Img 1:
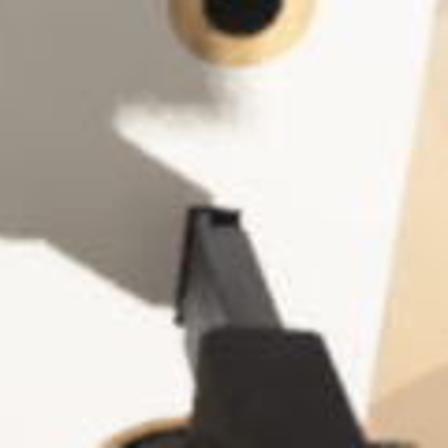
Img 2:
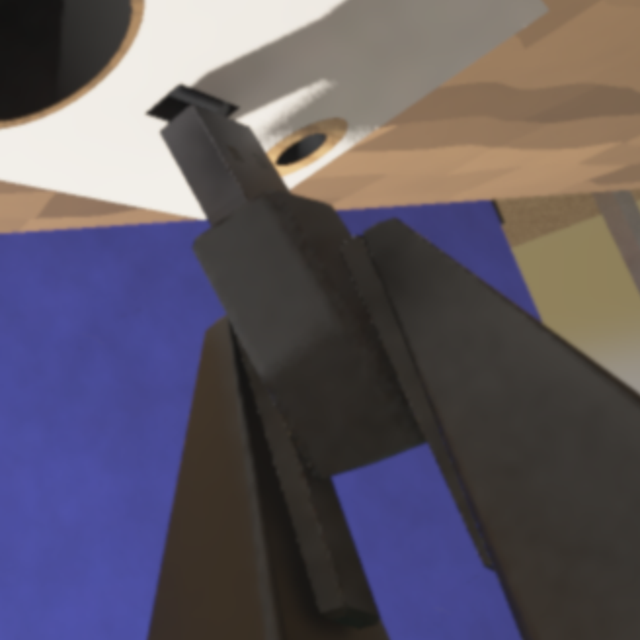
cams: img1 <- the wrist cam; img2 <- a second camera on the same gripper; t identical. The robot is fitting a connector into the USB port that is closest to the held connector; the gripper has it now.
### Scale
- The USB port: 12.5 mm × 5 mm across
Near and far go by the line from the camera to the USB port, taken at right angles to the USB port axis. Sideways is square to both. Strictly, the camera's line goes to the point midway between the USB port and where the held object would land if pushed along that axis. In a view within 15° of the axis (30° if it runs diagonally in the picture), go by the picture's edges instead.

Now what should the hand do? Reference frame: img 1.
It's lined up and straight, so slide it straight in.
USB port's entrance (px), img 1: [207, 268]
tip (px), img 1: [213, 286]
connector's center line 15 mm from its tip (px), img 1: [262, 431]
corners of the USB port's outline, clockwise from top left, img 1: [187, 204], [244, 206], [227, 329], [171, 327]
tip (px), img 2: [204, 127]
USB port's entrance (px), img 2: [193, 110]
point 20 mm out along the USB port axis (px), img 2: [289, 271]
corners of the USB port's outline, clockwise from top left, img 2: [142, 114], [179, 82], [241, 107], [206, 135]
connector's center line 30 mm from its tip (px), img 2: [361, 393]
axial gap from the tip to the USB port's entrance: 2 mm
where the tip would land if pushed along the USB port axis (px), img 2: [194, 110]
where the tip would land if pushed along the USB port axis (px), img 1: [207, 266]
